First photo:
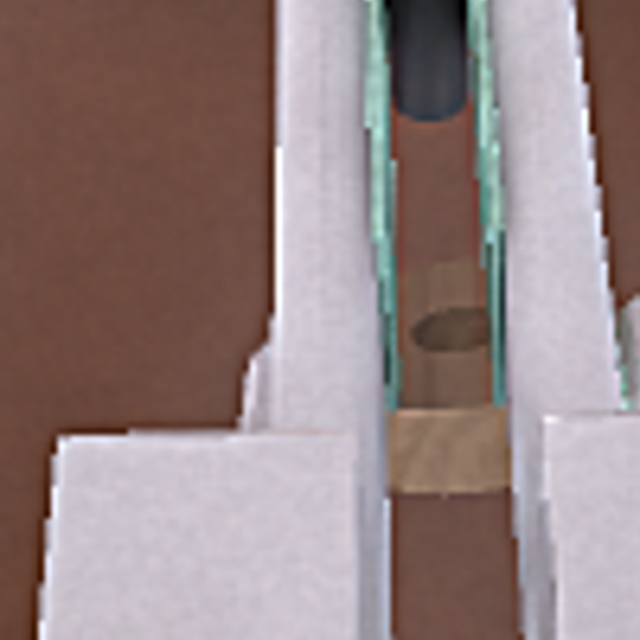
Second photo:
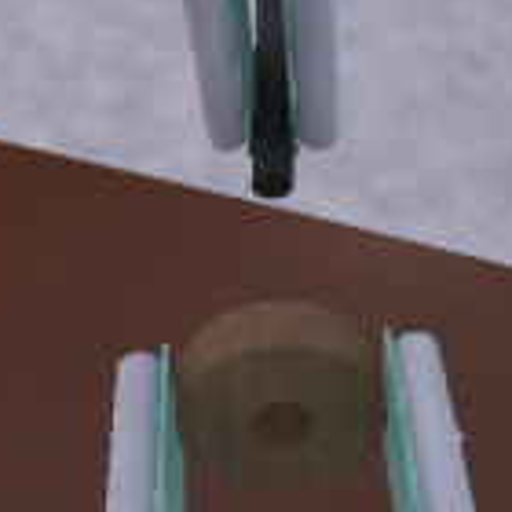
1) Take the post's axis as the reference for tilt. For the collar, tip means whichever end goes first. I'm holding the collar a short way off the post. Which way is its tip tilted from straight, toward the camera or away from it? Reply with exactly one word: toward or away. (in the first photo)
away
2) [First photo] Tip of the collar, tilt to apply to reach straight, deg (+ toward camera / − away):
20°
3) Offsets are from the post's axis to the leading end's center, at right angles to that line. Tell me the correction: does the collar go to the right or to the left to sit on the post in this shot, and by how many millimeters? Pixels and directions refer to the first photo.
To the left, 1.4 millimeters
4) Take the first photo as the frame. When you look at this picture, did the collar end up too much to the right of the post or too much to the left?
right
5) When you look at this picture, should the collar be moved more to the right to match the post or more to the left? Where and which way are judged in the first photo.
left
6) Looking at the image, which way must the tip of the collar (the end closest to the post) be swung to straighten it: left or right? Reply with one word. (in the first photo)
right
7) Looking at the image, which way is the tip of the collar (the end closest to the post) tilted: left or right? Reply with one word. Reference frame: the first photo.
left
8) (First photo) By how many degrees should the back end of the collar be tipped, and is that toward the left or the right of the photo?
5°, toward the left.
